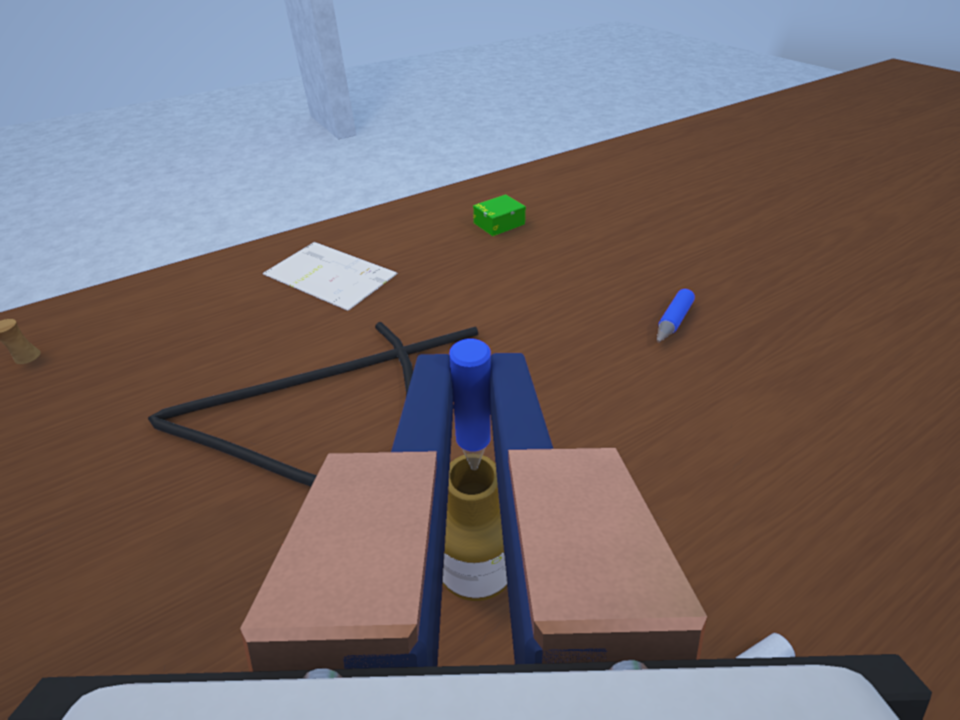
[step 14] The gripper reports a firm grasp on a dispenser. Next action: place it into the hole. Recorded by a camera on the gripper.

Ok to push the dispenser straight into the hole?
Yes. It's lined up and straight, so guide it straight in.
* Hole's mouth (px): [472, 475]
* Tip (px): [474, 467]
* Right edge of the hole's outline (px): [494, 474]
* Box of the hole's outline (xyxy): [449, 457, 494, 494]
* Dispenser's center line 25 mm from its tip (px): [472, 424]
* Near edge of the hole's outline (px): [473, 494]
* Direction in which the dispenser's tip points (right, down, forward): [0.02, 0.73, 0.68]
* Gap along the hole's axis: 2.2 mm
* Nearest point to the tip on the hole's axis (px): [471, 472]
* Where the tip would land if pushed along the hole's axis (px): [474, 471]
